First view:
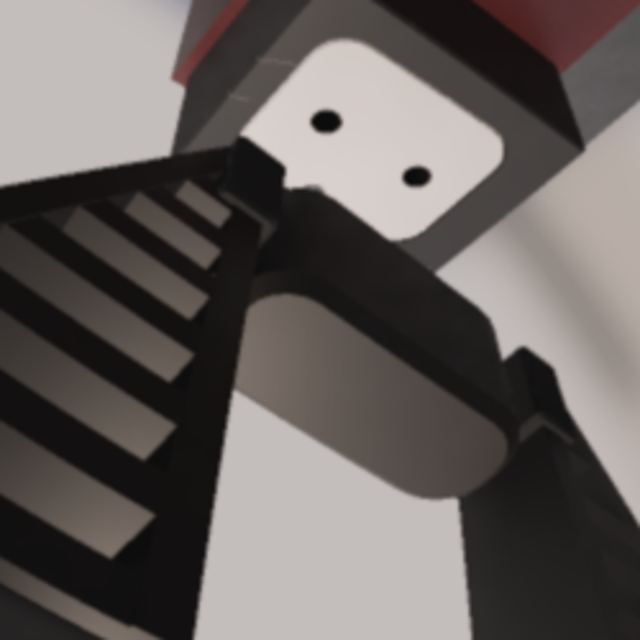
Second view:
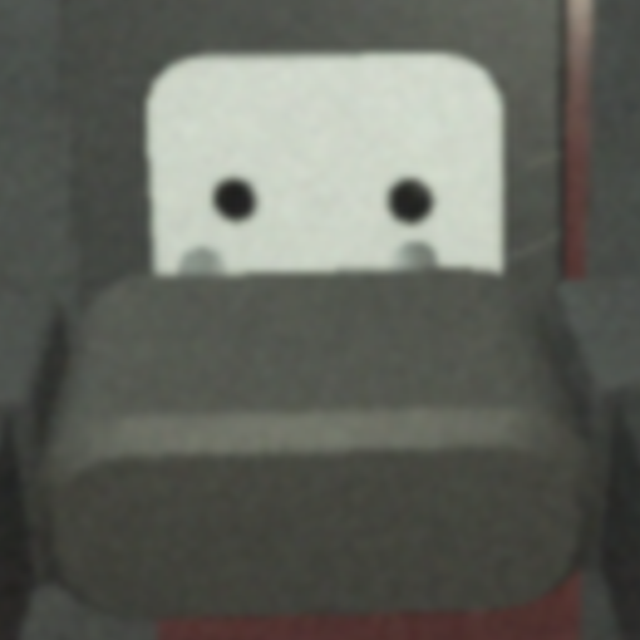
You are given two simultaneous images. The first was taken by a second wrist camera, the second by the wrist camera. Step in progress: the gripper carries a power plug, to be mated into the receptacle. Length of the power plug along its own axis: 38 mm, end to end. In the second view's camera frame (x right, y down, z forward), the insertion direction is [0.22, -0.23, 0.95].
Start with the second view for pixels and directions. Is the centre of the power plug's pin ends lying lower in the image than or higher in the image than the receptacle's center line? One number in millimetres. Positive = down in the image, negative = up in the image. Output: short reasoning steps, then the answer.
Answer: Leading end at (308, 262), receptacle at (321, 200)
Gap along the axis ≈ 22.4 mm
Pushed straight in, it lands at (351, 210)
Its miss has a component of 8.7 px down in the image
Scale that way ≈ 9.23 px/mm
Offset = 8.7 / 9.23 = 0.9 mm
So: 0.9
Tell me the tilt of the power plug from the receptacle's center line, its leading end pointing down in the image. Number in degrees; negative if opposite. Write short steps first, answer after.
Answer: Leading end at (308, 262)
30 mm back along its center line: (313, 461)
If it were straight, that would be at (217, 371)
The difference has a component of 90.3 px down in the image
At about 13.67 px/mm, that's 90.3 / 13.67 = 6.6 mm
Its tail end leans asin(6.6 / 30) = 13° that way, so its leading end points up in the image
So: -13
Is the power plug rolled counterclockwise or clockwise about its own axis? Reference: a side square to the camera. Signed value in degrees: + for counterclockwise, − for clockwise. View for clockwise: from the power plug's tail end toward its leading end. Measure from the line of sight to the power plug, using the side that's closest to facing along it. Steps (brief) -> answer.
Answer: Across its leading end, its midline runs from (179, 266) to (437, 259)
Square to the camera, that would run from (179, 266) to (437, 259)
So it's rolled about 0°
So: 0
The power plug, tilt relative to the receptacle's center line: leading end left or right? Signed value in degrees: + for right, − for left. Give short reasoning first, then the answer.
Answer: Leading end at (308, 262)
30 mm back along its center line: (313, 461)
If it were straight, that would be at (217, 371)
The difference has a component of 90.8 px right
At about 14.18 px/mm, that's 90.8 / 14.18 = 6.4 mm
Its tail end leans asin(6.4 / 30) = 12° that way, so its leading end points left
So: -12
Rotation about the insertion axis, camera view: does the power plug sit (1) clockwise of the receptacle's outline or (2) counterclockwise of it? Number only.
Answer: 1
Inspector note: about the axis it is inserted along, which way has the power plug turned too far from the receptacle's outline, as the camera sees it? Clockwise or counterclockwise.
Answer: clockwise
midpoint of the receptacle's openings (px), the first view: (372, 150)
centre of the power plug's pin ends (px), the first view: (365, 236)
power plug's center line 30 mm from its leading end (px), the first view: (368, 362)
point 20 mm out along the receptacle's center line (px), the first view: (377, 238)
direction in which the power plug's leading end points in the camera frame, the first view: [0.00, -0.45, 0.89]
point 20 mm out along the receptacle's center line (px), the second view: (278, 244)
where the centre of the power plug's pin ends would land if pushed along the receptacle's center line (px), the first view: (361, 136)
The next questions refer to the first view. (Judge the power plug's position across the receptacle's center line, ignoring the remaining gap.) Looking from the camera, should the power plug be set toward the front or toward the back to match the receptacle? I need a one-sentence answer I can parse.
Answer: It should be set toward the back.
